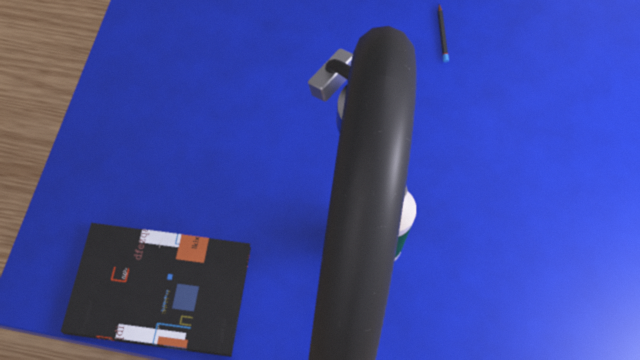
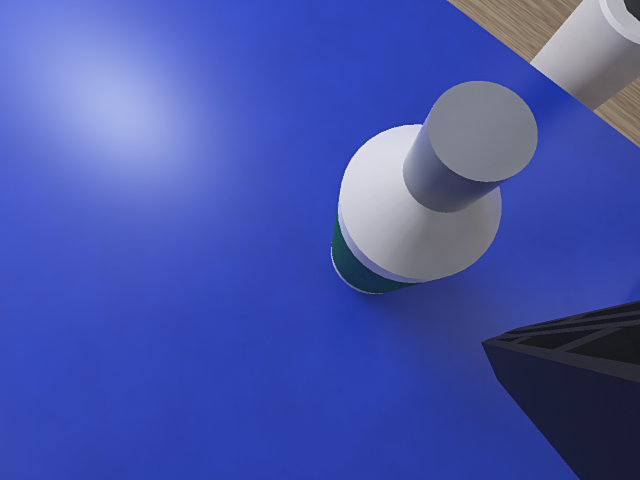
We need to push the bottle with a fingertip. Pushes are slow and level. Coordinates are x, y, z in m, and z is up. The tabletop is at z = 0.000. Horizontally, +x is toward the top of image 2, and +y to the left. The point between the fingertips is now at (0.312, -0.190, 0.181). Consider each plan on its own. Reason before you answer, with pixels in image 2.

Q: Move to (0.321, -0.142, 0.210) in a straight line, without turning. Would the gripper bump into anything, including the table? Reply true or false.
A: Path of the gripper's tip: (507, 353) to (324, 320)
Height above the table: 0.181 m to 0.210 m
Nothing is in the way.
Answer: false

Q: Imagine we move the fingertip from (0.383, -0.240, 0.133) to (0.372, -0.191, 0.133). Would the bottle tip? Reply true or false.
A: Center of mass: (393, 228)
Path: (550, 166) to (438, 192)
The push is 0.133 m up, and the edge of the base is 0.033 m past the center of mass.
Tipping takes table friction over about 0.2, and most tables have more.
Answer: true
